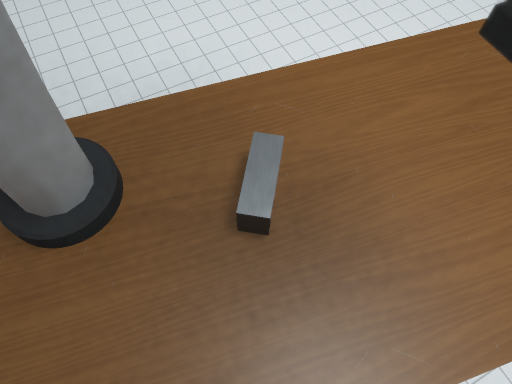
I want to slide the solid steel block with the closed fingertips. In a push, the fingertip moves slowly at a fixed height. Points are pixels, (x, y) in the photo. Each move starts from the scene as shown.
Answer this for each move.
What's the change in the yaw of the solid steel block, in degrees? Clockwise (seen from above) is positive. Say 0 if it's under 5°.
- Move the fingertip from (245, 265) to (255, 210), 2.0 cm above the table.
0
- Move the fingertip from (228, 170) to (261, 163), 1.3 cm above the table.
22
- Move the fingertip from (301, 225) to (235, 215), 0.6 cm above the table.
40
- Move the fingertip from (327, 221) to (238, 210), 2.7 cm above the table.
31
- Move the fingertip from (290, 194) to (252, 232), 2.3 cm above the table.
13
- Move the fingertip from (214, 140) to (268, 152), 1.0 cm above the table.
22
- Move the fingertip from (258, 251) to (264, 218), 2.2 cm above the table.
0
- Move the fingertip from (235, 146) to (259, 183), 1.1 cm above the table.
20
